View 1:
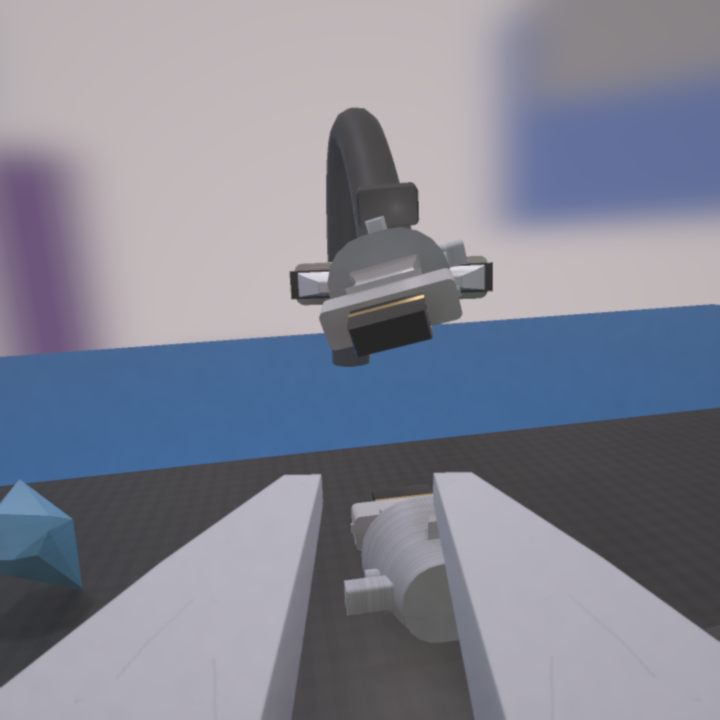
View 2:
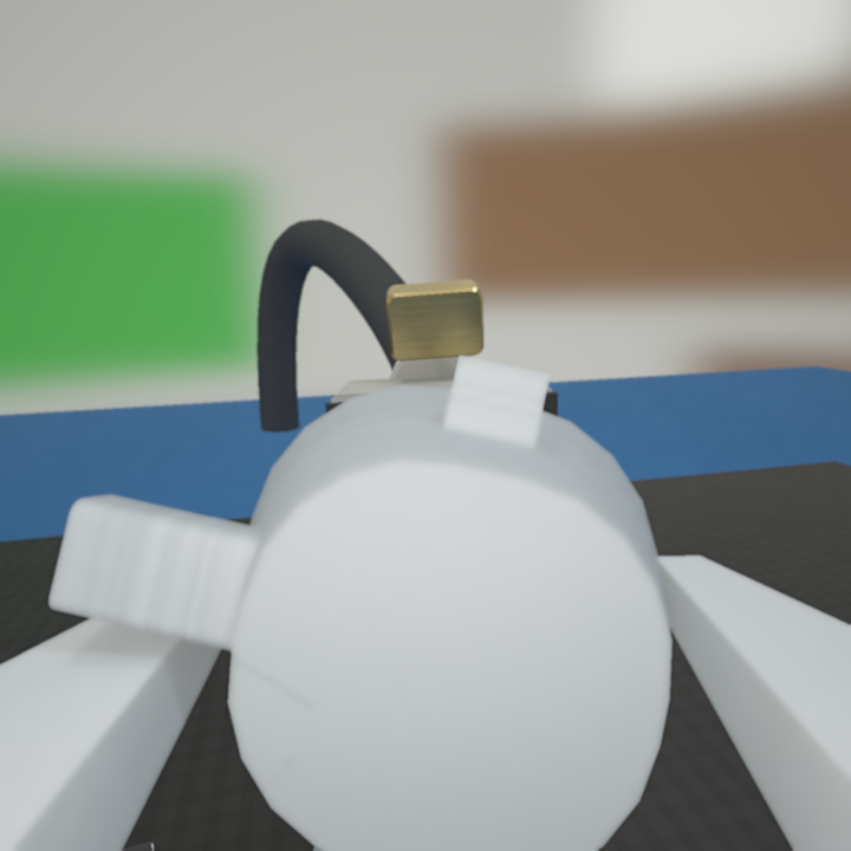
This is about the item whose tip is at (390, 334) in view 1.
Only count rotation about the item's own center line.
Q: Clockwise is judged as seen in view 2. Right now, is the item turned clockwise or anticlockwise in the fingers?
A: Clockwise

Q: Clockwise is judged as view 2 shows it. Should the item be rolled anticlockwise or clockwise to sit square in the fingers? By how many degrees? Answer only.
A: 13.5° anticlockwise

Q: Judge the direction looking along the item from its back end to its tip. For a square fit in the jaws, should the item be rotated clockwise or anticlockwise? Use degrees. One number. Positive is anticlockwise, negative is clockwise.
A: 13.5

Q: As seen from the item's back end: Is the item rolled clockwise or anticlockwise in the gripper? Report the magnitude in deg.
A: 13.5° clockwise
